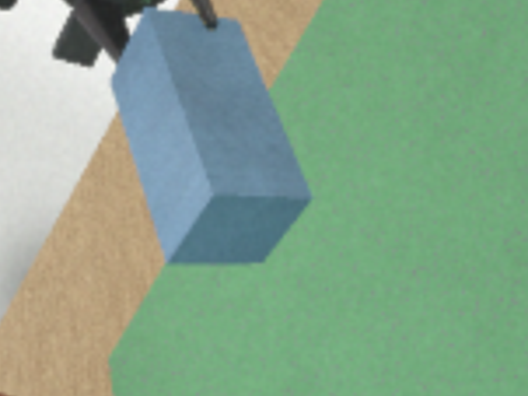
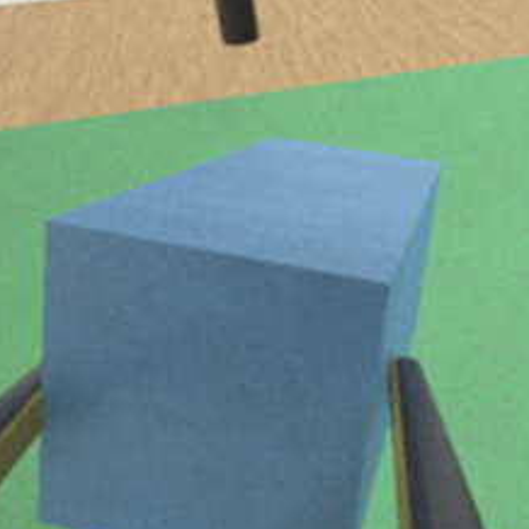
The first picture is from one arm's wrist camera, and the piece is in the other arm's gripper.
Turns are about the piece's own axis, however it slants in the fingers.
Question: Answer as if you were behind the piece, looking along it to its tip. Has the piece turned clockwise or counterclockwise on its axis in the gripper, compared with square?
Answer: clockwise
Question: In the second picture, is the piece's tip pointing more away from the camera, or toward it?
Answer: away
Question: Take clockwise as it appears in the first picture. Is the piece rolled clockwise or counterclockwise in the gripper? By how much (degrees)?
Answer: 8° counterclockwise
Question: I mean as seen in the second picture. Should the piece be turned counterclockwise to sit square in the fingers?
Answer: yes
